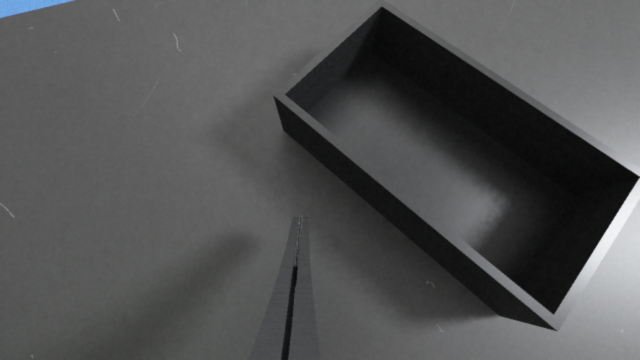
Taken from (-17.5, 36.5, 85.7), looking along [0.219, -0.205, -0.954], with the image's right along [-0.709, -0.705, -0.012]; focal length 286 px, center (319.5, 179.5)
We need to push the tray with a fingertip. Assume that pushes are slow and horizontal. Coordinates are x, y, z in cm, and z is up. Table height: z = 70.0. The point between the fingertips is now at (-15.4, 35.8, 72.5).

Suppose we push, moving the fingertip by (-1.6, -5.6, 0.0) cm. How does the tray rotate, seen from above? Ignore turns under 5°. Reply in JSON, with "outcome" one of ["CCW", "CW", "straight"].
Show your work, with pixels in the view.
The push goes from (301, 224) to (406, 165).
In the view, it goes mostly right.
The center of mass is at (433, 153). Projected to the push's height, it's at (442, 144).
The push's line passes through the center of mass.
Pushing right, through the center of mass, slides it with almost no turn.
Answer: {"outcome": "straight"}

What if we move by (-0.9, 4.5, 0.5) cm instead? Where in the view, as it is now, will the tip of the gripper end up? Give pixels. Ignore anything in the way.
(235, 318)
